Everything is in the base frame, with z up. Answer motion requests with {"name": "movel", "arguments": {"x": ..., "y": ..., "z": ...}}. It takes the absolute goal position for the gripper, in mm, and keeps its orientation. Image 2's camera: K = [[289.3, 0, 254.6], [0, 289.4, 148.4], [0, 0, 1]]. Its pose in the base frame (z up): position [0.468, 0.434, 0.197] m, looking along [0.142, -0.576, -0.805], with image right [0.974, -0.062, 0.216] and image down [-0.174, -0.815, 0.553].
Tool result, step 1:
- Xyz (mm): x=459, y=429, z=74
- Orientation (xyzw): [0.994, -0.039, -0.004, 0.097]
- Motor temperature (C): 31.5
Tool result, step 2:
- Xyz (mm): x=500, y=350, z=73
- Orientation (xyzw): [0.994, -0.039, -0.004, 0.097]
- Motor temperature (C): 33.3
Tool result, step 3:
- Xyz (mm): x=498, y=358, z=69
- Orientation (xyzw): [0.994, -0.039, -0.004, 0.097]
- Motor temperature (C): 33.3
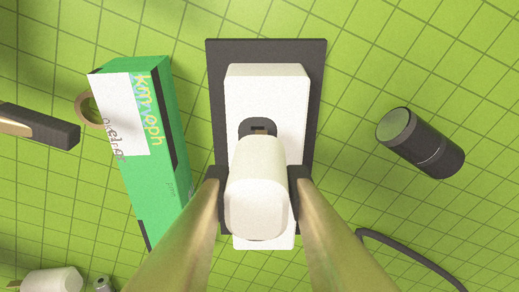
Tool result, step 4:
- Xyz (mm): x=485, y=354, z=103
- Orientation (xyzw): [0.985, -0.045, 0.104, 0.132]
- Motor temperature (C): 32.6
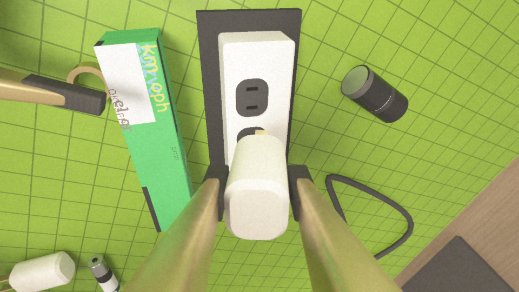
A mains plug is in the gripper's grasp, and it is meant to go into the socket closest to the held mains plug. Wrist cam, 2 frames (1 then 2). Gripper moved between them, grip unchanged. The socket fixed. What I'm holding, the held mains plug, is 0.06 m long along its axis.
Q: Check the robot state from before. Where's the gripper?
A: x=485, y=354, z=103
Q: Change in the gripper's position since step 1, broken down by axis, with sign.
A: x=26, y=-75, z=29
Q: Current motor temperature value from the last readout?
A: 32.6 C
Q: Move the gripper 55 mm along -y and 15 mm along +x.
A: {"name": "movel", "arguments": {"x": 500, "y": 299, "z": 103}}
